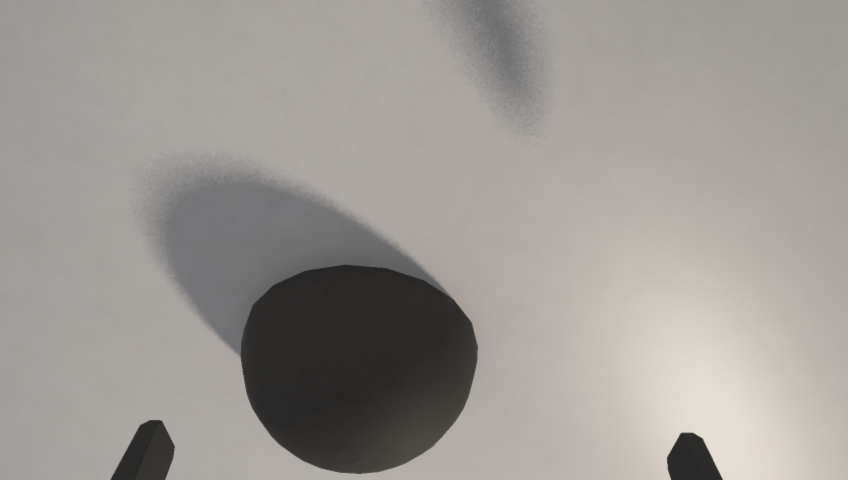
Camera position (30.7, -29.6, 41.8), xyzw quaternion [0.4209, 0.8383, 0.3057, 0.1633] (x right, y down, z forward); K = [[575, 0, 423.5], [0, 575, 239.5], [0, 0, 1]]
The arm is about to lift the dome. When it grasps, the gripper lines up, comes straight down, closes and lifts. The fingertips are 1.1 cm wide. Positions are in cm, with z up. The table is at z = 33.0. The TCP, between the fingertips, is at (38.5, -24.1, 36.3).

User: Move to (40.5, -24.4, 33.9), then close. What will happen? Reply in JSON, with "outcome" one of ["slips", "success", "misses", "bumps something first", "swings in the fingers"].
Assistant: {"outcome": "success"}

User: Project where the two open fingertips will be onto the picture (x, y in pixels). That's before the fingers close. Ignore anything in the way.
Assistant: (162, 375) and (560, 384)

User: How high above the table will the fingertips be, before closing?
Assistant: 0.9 cm
